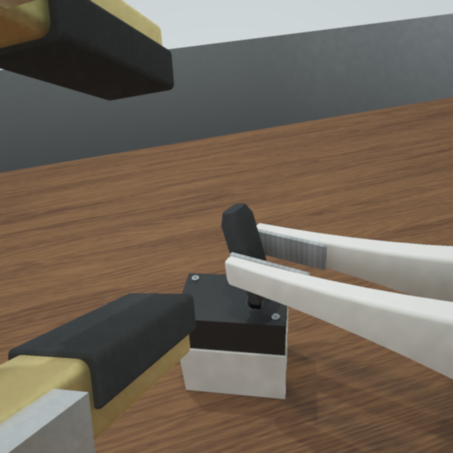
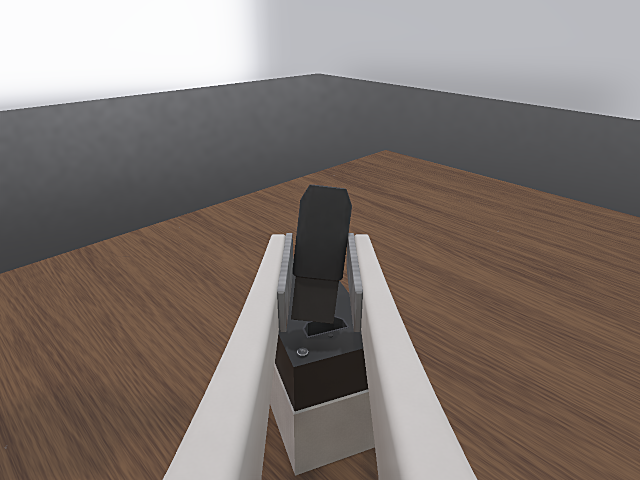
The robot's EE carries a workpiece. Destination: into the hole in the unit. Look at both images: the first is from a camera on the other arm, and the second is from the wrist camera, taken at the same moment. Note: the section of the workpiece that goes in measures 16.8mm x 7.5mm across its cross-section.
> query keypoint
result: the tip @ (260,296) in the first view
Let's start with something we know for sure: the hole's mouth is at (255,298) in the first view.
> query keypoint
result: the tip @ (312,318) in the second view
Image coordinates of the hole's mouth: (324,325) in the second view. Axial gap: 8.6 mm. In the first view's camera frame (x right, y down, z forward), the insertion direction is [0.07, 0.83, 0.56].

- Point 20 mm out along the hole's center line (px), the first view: (254,271)
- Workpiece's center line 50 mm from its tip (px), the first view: (235,212)
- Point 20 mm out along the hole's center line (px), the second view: (325,286)
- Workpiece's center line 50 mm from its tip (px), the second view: (327,193)
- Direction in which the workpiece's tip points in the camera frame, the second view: [-0.12, 0.98, 0.17]
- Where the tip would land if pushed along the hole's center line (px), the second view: (311,335)
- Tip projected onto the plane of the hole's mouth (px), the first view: (260,307)

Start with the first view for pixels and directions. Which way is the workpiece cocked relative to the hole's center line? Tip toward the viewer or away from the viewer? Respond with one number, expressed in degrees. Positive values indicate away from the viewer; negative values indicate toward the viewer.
-14

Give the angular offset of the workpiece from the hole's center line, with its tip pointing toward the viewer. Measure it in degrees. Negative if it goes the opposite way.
+14

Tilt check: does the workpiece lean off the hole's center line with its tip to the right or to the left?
Right

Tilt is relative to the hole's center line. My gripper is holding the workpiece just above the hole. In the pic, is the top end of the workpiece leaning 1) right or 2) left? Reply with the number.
2

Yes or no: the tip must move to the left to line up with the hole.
Yes

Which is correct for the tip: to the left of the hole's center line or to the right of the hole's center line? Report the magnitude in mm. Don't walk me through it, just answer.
Right, 3.0 mm

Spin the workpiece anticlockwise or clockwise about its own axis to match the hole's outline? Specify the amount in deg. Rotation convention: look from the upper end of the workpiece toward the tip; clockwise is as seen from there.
Anticlockwise, 21°

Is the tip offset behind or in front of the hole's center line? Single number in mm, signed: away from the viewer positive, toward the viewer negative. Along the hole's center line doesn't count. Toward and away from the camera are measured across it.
-7.4
